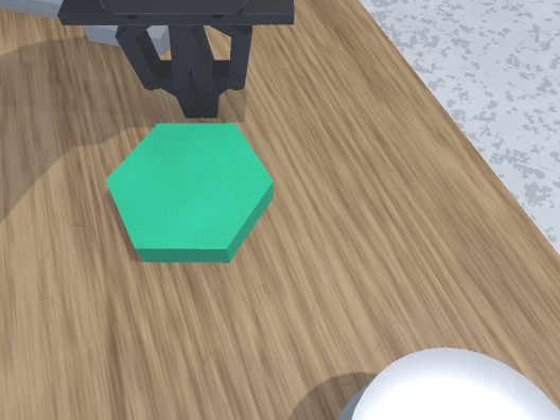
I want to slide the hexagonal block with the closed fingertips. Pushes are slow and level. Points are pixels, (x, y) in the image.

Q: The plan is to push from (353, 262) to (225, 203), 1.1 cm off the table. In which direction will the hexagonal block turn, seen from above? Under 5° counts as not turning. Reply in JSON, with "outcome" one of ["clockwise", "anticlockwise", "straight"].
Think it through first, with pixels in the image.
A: In the image, it goes mostly left.
The center of mass is at (191, 189). Projected to the push's height, it's at (190, 185).
The push's line passes through the center of mass.
Pushing left, through the center of mass, slides it with almost no turn.
Answer: {"outcome": "straight"}
